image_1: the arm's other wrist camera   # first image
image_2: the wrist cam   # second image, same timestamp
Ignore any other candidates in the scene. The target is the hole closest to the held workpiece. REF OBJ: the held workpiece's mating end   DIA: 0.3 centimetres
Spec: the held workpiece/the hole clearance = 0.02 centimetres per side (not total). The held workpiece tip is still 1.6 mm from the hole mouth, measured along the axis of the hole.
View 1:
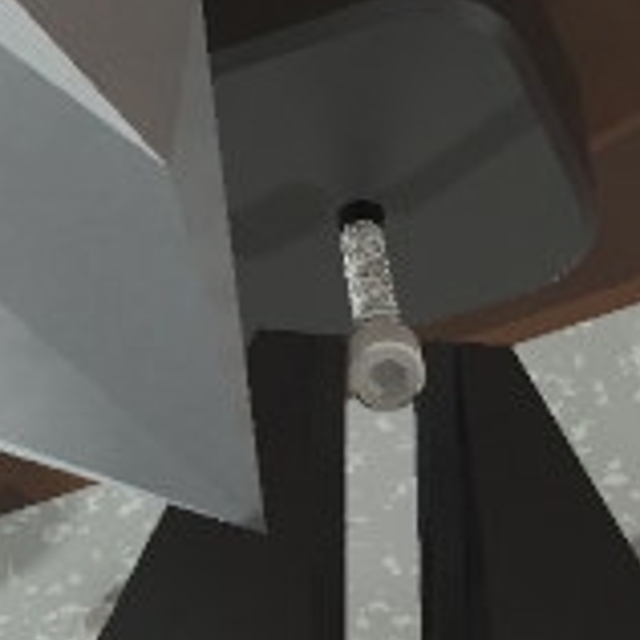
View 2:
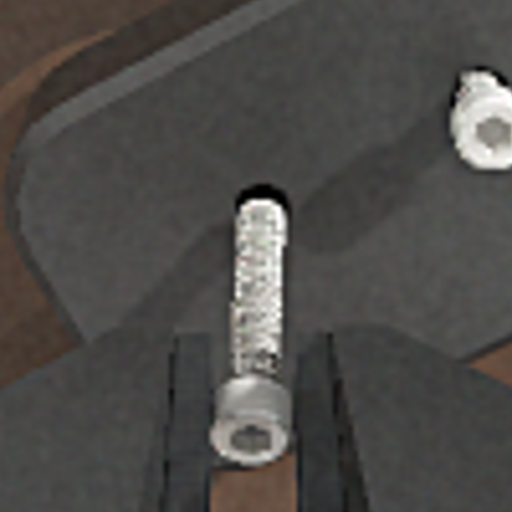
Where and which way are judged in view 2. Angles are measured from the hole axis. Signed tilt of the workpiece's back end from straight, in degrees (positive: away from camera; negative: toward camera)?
+21°

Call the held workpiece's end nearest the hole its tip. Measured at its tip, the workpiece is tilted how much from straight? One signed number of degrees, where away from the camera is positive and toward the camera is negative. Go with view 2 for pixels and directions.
-21°
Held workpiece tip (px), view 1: (361, 238)

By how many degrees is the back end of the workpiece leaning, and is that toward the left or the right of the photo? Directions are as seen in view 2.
3°, toward the left.

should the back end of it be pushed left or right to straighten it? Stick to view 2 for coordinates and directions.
right
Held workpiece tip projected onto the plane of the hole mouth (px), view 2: (261, 207)
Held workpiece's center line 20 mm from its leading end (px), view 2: (251, 439)
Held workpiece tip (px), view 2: (261, 215)
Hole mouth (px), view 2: (261, 210)
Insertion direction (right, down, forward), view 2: [0.00, -0.28, 0.96]
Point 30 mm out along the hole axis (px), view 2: (266, 405)
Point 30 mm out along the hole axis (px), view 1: (363, 590)
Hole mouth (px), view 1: (361, 220)
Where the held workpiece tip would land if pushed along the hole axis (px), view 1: (361, 222)
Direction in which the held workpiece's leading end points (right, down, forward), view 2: [0.04, -0.60, 0.80]
